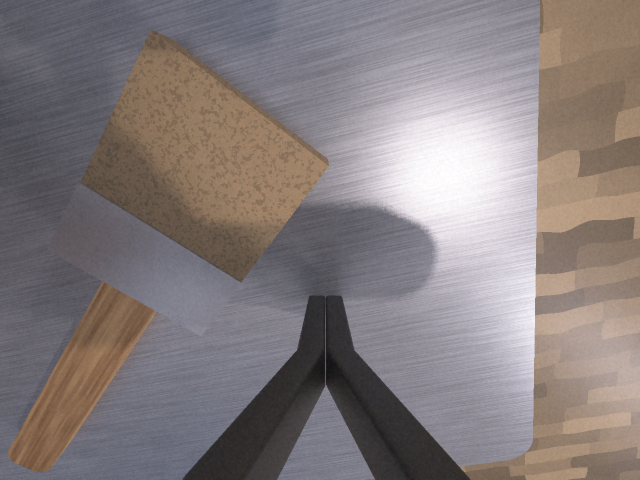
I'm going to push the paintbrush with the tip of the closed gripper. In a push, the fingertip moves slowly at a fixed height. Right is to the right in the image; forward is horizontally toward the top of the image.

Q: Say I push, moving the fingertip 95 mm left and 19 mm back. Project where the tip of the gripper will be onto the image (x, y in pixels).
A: (70, 353)

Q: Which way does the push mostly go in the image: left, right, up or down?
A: left

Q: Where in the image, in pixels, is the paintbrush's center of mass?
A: (141, 281)

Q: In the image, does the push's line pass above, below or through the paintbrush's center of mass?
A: Below it

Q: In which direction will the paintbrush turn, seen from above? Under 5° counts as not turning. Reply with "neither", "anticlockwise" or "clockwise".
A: clockwise

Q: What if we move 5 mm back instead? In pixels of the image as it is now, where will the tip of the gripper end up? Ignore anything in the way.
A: (325, 324)
